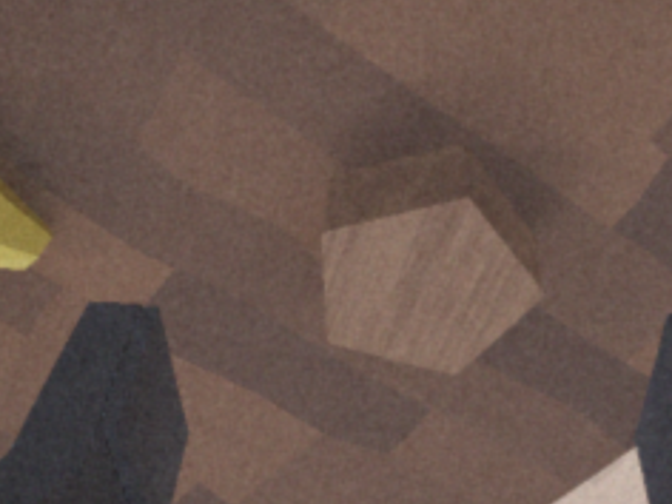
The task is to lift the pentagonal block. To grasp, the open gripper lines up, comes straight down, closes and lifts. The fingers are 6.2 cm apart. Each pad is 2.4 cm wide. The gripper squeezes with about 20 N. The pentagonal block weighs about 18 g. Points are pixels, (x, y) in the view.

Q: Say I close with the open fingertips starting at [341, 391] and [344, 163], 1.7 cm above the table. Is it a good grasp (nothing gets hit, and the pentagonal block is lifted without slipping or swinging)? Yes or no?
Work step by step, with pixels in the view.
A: Way in: clear.
The fingers overlap it by 0.3 cm from their tips.
Width at the pads: 3.8 cm
Once gripped, the pads press on it about 20° from head-on.
Weight: about 18 g
Center of mass: [423, 262], 1.3 cm horizontally from the middle of where it's gripped
The pads can hold that.
Answer: Yes
